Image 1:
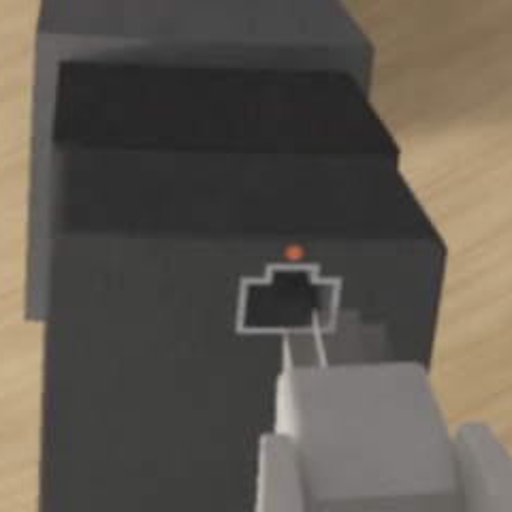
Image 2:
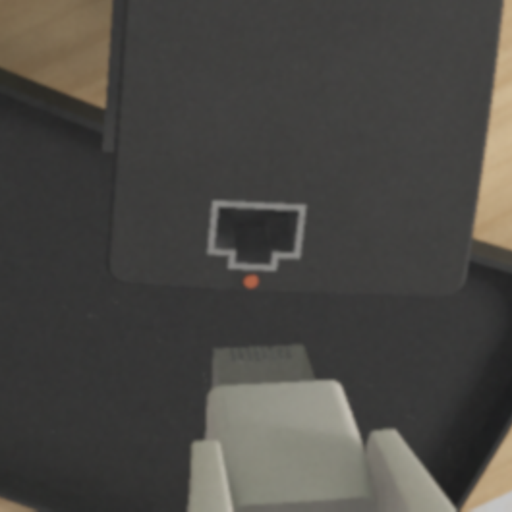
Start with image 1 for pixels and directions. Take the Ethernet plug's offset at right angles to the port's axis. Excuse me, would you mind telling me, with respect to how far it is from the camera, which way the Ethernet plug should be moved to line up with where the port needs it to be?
Farther from the camera
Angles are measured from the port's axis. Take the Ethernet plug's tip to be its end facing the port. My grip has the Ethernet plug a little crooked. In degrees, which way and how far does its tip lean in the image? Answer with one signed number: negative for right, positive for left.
-3°
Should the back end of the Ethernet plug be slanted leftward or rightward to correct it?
It should be slanted rightward.
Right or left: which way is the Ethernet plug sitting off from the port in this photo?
right
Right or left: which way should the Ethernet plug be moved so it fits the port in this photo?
left
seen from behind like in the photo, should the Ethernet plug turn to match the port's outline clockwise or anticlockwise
clockwise
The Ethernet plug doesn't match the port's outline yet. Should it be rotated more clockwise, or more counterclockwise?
It should be rotated more clockwise.
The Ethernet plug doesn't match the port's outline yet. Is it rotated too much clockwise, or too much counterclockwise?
It's rotated too much counterclockwise.
